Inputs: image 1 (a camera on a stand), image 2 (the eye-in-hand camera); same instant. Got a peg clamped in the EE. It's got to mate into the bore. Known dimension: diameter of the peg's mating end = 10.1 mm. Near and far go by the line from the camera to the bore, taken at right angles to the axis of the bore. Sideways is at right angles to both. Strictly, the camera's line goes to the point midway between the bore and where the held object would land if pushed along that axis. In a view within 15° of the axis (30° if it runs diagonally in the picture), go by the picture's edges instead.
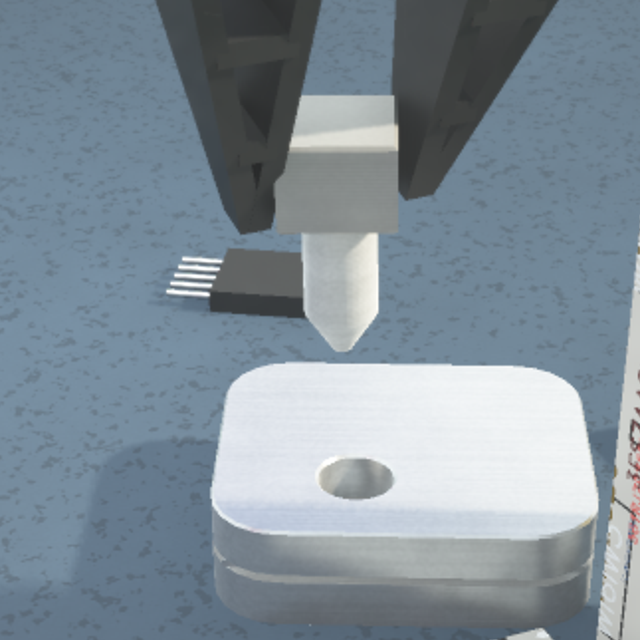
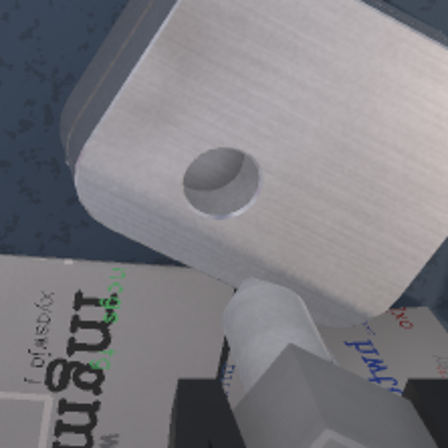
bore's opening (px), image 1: (356, 476)
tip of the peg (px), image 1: (342, 346)
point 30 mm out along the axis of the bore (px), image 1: (357, 294)
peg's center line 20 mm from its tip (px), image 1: (339, 219)
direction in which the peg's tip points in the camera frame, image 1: [0.02, 0.81, 0.58]
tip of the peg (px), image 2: (251, 286)
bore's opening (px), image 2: (221, 183)
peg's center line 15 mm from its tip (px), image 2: (286, 372)
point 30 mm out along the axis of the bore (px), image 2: (295, 312)
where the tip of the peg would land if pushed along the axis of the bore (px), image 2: (200, 191)
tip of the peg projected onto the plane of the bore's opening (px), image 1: (341, 485)
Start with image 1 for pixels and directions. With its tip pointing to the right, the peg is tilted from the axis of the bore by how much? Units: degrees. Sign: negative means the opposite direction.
1
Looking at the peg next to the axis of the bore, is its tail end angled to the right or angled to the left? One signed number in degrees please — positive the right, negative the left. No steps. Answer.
-1
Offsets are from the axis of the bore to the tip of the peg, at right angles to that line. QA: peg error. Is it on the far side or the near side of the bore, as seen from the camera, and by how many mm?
Near side, 2.5 mm
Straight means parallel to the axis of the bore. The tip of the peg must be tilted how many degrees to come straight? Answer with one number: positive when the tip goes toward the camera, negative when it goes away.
+4°
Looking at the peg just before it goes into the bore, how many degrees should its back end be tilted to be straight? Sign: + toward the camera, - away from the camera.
-4°
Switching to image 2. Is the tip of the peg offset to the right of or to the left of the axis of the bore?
left
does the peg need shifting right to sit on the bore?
yes
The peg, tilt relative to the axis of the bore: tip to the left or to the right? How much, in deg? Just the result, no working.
right, 4 degrees
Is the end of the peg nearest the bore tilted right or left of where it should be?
right
